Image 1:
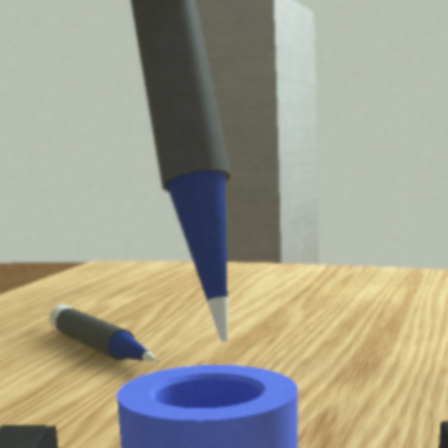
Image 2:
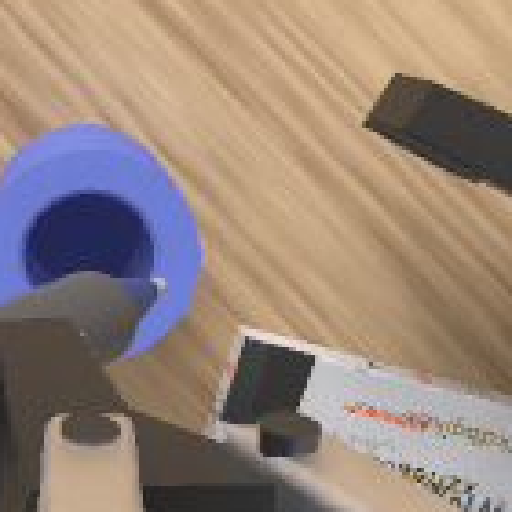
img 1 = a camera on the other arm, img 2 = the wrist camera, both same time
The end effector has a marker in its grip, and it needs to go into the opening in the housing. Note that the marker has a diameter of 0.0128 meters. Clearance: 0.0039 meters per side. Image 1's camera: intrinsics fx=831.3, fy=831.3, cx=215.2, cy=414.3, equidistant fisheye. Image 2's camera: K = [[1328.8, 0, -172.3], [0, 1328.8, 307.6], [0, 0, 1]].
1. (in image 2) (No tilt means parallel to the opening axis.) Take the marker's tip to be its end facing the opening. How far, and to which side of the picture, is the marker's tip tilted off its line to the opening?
23° to the right

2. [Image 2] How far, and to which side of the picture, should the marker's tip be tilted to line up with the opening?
23° to the left

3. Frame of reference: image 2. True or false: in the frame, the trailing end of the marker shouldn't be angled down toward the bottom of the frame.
False

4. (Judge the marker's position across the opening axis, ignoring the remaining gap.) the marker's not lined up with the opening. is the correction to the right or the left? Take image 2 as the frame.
to the left

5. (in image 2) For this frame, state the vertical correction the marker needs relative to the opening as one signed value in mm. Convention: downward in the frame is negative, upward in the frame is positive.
+1 mm
